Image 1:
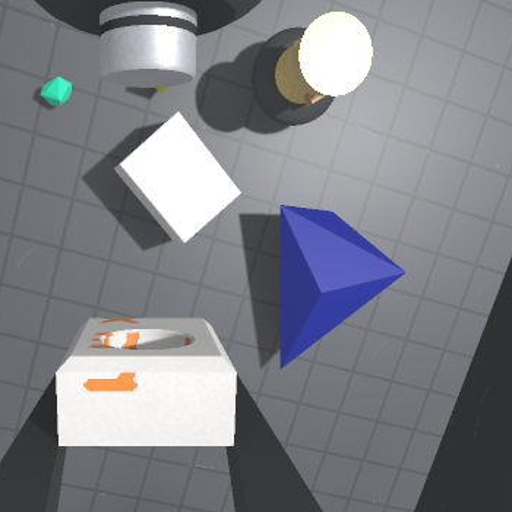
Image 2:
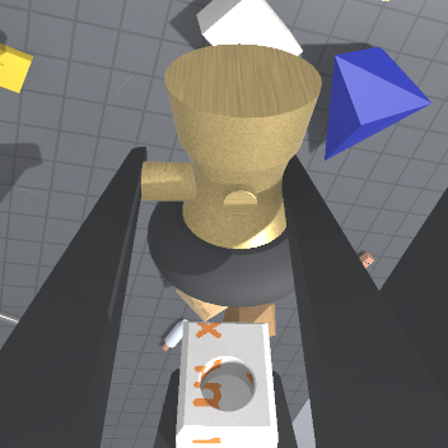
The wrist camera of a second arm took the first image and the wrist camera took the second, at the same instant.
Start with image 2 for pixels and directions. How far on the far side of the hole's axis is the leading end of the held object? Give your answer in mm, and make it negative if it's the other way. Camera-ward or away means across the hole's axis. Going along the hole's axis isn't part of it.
+3

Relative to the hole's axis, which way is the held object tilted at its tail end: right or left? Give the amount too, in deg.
0.0°

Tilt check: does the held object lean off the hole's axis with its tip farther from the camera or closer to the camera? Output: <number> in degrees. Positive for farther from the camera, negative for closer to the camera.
0.0

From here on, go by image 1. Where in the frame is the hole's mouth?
(147,338)

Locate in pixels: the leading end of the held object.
(148,78)

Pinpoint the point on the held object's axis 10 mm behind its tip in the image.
(148,19)

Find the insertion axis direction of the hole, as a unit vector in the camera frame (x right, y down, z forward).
[0.00, 0.97, 0.24]

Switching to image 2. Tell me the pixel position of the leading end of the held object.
(232,276)

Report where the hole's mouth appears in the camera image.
(227,382)

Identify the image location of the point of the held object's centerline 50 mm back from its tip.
(240,126)

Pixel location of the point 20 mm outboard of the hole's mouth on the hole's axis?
(229,346)

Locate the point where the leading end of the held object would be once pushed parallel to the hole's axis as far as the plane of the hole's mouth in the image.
(227,374)

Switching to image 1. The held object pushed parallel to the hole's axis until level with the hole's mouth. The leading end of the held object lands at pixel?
(148,335)
